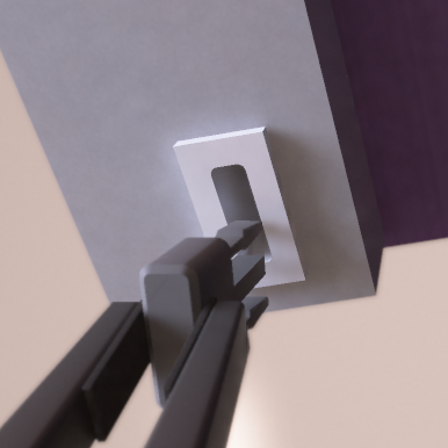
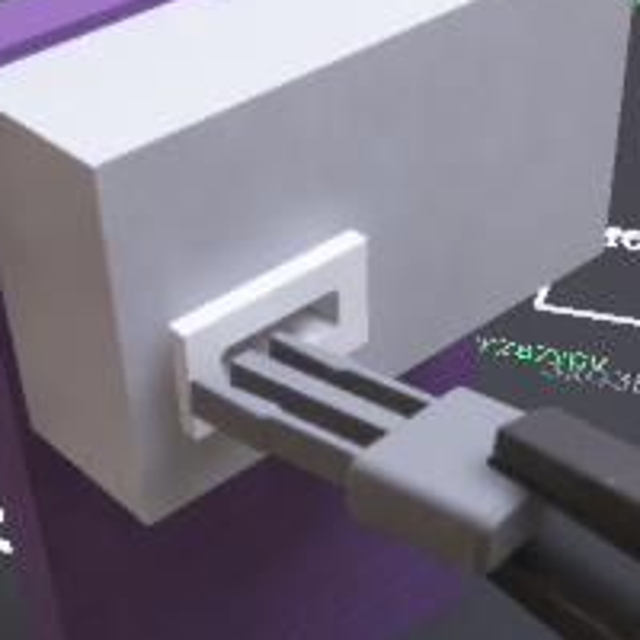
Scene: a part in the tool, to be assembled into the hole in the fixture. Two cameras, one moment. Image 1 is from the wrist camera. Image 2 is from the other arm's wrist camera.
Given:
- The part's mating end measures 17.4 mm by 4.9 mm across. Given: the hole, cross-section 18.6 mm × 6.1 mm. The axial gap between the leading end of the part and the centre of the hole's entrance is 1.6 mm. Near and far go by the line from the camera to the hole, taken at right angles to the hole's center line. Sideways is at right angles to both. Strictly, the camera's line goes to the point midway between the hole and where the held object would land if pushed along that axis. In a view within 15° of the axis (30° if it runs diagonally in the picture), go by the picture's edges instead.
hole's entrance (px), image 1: (242, 216)
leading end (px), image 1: (251, 264)
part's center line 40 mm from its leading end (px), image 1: (174, 342)
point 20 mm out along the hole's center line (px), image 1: (215, 265)
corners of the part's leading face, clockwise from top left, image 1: (234, 220), (262, 220), (268, 305), (242, 305)
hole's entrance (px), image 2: (282, 338)
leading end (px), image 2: (236, 372)
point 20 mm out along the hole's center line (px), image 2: (399, 414)
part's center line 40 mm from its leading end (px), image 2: (536, 507)
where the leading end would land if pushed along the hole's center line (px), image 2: (227, 366)
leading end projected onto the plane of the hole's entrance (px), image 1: (253, 260)
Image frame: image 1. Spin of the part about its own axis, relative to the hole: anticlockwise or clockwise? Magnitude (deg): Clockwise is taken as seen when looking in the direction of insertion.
clockwise, 10°
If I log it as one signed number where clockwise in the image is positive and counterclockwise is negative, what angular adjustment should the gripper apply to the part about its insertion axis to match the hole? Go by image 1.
-10°
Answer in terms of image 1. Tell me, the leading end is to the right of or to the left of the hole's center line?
right
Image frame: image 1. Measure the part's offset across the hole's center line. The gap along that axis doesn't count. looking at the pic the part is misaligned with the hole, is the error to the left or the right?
to the right
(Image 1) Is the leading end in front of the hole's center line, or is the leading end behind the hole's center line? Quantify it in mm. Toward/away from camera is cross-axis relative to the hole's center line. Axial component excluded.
behind, 6.8 mm
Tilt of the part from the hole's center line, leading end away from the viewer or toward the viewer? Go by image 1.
away
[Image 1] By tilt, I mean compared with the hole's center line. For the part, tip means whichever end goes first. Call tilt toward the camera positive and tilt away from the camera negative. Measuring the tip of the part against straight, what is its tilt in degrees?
-8°
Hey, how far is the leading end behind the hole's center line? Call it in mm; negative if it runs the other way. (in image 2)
-5.7
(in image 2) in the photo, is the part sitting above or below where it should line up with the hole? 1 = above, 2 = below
2
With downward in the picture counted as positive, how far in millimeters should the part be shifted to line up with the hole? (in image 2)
-6.3 mm
